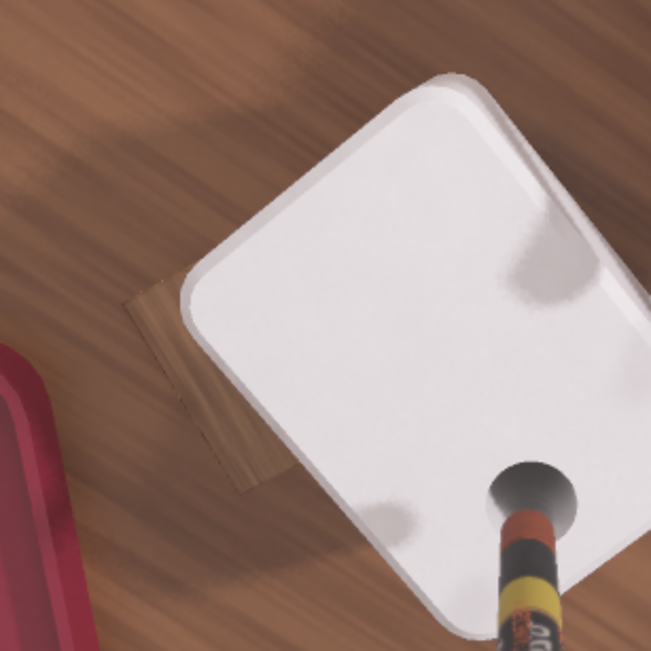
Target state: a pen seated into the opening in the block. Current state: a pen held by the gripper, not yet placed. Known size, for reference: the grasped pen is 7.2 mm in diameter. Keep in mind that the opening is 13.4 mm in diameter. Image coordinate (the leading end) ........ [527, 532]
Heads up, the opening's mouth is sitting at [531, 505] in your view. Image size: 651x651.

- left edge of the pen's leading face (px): [507, 532]
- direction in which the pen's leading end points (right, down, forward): [0.02, -0.20, 0.98]
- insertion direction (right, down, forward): [0.02, -0.20, 0.98]

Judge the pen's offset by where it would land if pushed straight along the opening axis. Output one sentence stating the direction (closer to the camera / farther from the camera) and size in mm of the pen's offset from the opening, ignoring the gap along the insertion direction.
The pen is 2.0 mm closer to the camera.

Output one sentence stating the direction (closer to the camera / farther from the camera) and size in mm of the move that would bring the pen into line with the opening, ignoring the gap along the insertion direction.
Move it 2.0 mm farther from the camera.
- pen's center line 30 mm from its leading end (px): [529, 637]
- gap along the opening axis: 1.52 cm
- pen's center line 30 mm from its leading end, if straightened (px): [529, 637]
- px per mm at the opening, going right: 6.9
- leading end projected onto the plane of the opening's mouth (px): [526, 491]
